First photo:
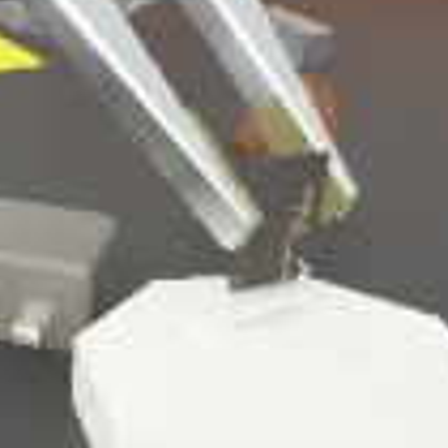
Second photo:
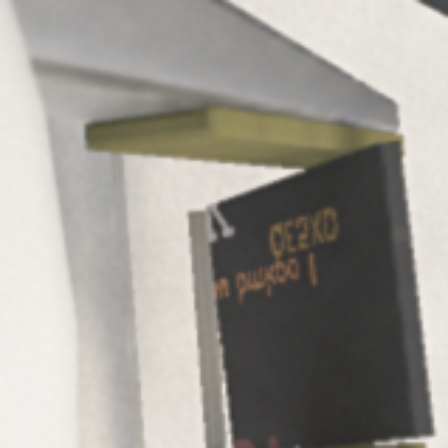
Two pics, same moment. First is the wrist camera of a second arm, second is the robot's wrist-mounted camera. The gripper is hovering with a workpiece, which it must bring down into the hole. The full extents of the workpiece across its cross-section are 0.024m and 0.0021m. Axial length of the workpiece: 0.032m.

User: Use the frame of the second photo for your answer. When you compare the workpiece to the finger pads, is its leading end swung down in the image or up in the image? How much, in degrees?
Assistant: 4° down
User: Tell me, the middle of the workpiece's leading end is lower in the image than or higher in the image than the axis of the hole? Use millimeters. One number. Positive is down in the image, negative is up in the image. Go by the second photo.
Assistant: 0
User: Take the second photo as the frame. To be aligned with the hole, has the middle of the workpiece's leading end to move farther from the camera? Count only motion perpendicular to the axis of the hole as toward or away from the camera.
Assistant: Yes
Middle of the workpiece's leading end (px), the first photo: (267, 284)
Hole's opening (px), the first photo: (269, 317)
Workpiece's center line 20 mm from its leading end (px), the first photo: (282, 204)
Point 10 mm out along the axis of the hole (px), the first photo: (274, 279)
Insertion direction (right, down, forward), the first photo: [-0.04, 0.92, 0.38]
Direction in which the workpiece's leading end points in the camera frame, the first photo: [-0.11, 0.94, 0.34]
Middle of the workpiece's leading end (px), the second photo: (227, 330)
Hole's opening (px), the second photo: (207, 330)
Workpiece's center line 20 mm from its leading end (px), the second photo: (333, 306)
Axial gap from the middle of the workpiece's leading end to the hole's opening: 8 mm
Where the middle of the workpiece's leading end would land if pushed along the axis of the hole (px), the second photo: (191, 332)
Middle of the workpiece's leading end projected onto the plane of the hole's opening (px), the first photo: (264, 314)
